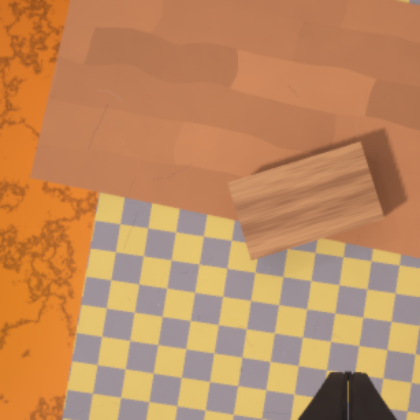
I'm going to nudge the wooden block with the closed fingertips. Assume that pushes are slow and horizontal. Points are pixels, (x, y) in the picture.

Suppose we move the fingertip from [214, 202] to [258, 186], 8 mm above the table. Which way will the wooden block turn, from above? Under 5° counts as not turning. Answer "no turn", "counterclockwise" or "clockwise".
clockwise
